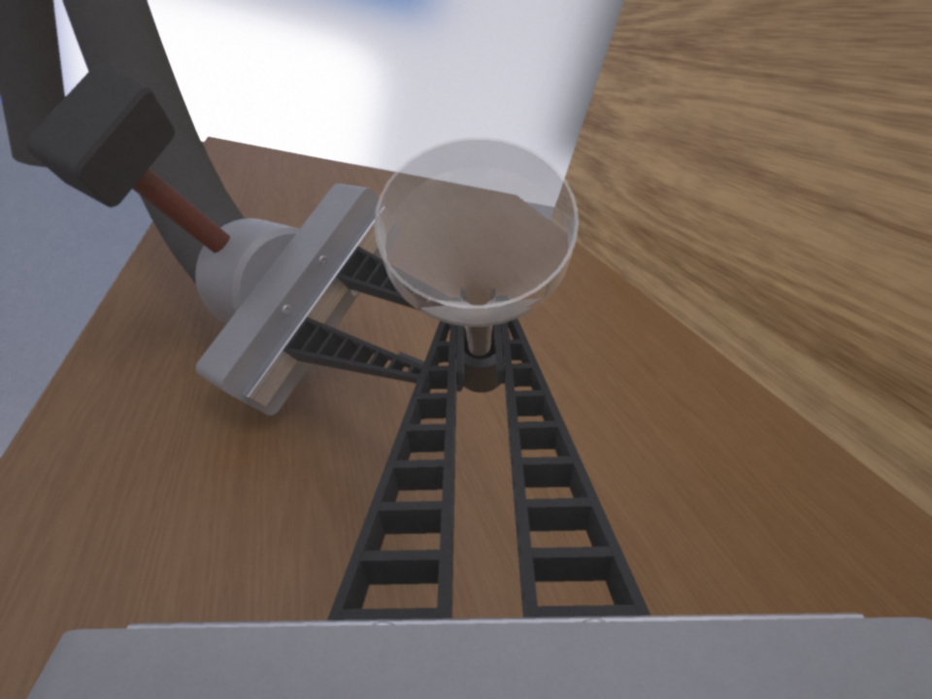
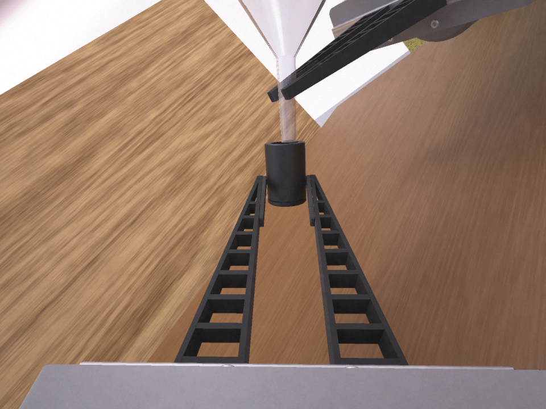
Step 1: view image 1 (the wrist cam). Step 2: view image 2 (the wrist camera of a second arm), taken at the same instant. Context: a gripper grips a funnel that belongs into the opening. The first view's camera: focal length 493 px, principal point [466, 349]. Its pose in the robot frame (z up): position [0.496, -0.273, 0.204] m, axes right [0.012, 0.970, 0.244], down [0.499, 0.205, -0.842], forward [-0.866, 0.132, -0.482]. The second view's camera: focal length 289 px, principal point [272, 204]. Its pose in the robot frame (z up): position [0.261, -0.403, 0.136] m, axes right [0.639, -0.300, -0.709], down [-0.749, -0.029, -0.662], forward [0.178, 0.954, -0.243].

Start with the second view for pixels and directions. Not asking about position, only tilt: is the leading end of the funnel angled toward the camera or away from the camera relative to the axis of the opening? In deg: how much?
0°
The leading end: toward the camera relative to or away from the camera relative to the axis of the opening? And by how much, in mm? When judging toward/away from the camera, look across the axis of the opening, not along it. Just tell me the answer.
Away, 1 mm
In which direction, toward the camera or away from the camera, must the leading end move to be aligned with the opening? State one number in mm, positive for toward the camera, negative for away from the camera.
1
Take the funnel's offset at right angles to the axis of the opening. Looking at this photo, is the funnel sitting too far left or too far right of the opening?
It's sitting too far right.
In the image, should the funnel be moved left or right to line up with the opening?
Left
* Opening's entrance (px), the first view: [480, 339]
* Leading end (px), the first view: [479, 345]
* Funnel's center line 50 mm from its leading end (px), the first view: [477, 285]
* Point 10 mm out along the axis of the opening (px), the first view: [480, 329]
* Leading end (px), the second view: [288, 141]
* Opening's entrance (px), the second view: [284, 142]
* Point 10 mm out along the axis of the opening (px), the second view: [283, 125]
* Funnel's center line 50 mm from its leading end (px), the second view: [285, 47]
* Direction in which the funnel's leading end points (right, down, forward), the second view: [0.05, 0.96, 0.29]
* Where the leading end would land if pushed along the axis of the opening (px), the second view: [288, 142]
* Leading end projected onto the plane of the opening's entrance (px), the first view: [479, 345]
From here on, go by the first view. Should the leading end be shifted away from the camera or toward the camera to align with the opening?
Away
